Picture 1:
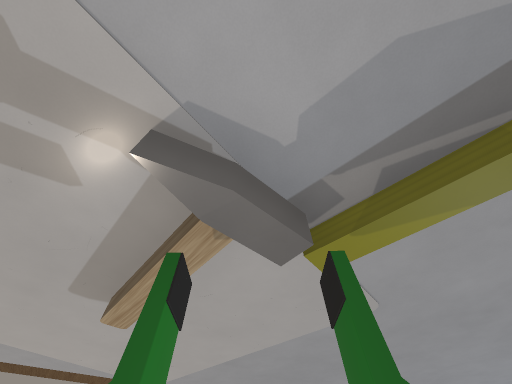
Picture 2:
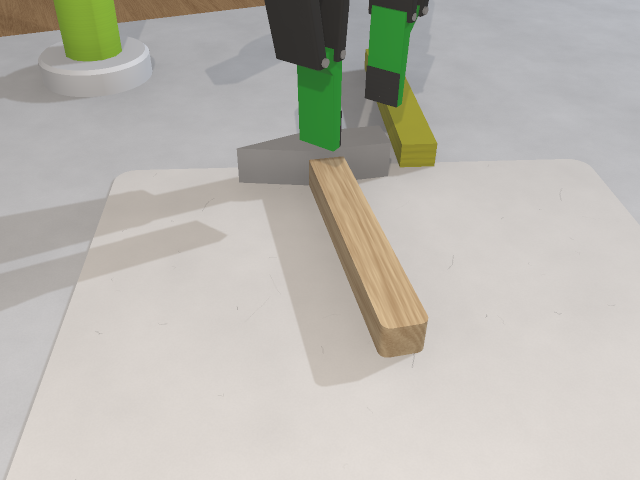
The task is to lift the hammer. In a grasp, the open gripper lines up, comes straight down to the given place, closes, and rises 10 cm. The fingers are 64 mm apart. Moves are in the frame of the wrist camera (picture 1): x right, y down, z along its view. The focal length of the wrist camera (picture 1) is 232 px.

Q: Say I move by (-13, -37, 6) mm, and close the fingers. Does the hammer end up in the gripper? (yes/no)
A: yes

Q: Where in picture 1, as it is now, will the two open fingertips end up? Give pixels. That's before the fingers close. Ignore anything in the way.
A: (164, 189) and (293, 188)

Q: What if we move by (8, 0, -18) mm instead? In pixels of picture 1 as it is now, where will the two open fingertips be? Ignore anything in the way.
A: (195, 283) and (357, 281)

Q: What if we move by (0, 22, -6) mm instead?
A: (184, 322) and (327, 320)

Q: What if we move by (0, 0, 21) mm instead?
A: (198, 256) and (312, 255)
